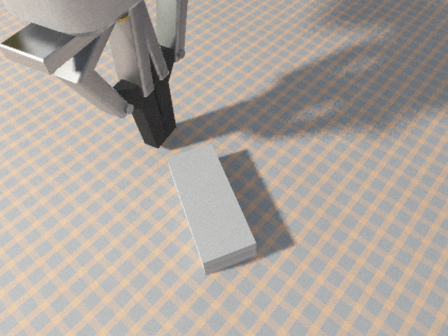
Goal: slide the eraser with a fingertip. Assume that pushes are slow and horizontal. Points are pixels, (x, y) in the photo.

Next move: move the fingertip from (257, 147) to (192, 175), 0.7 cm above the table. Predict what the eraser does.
It slides, and turns counterclockwise by about 35° (seen from above).
